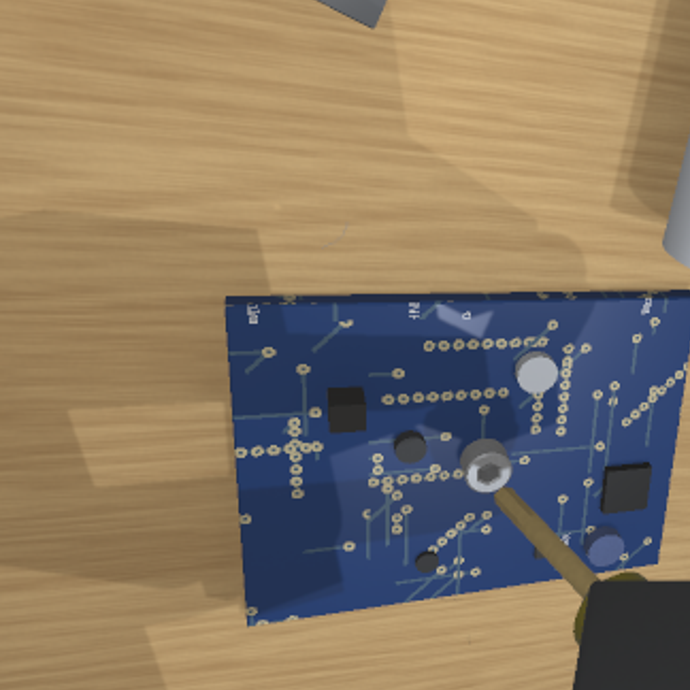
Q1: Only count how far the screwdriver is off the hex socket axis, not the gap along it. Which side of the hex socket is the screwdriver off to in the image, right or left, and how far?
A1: Right, 1 mm
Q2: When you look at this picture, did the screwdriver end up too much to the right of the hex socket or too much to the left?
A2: right
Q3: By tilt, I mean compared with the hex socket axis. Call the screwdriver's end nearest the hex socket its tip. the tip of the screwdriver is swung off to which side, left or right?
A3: left
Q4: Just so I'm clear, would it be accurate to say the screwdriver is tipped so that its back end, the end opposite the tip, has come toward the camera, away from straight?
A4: No
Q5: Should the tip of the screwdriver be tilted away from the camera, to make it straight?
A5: Yes
